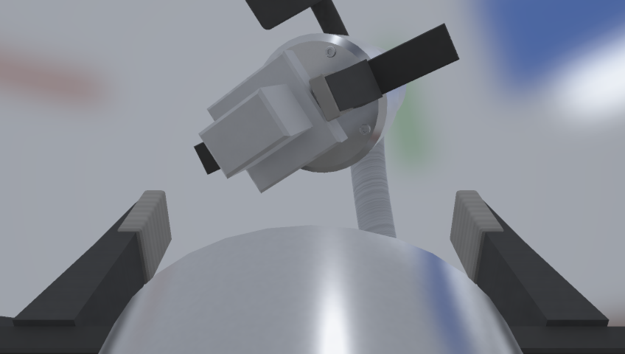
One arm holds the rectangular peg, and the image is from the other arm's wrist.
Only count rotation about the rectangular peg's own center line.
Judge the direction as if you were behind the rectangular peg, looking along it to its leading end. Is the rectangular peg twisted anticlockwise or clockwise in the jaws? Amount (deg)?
8.6 degrees clockwise
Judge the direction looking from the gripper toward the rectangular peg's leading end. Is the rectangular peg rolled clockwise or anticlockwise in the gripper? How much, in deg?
8.6 degrees clockwise
